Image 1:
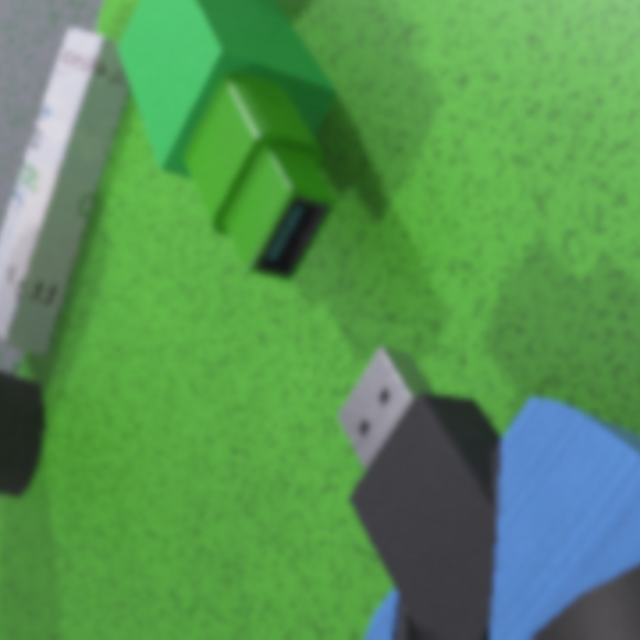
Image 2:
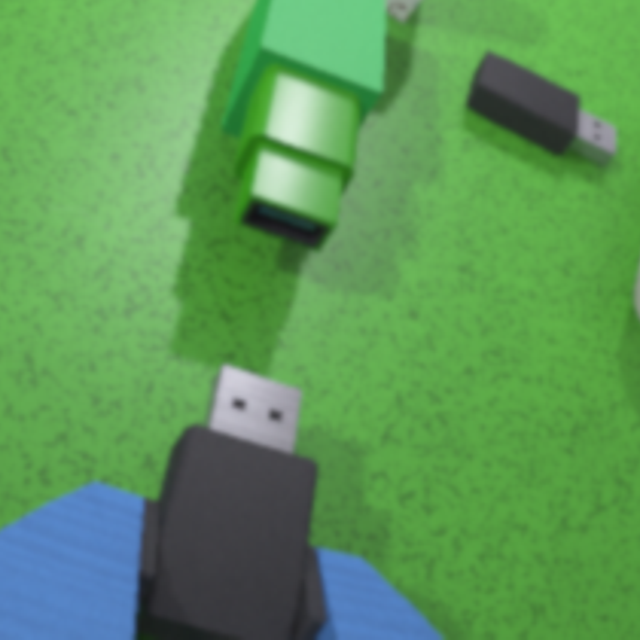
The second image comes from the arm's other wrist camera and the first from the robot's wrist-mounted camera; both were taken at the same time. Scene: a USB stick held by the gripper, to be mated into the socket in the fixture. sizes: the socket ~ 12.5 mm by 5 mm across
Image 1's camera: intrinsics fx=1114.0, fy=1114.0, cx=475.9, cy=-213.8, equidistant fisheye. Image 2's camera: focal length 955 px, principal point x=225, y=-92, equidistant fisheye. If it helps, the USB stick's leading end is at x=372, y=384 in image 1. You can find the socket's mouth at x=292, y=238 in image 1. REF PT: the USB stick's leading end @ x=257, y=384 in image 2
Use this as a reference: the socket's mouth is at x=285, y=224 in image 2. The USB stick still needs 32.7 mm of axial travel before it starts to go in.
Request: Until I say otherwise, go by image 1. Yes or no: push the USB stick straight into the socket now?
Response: Yes. It's lined up and straight, so guide it straight in.
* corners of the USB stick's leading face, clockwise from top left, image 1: x=379, y=345, x=409, y=351, x=365, y=420, x=335, y=415
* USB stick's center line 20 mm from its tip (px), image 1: x=438, y=496
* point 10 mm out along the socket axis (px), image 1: x=313, y=278
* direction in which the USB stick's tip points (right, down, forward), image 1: [-0.43, -0.23, 0.87]
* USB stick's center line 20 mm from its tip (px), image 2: x=234, y=505
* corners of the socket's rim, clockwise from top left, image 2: x=255, y=202, x=325, y=227, x=313, y=246, x=244, y=221
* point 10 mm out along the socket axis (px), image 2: x=277, y=269
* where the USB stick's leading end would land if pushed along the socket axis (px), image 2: x=285, y=224
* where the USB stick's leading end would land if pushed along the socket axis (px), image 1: x=291, y=237
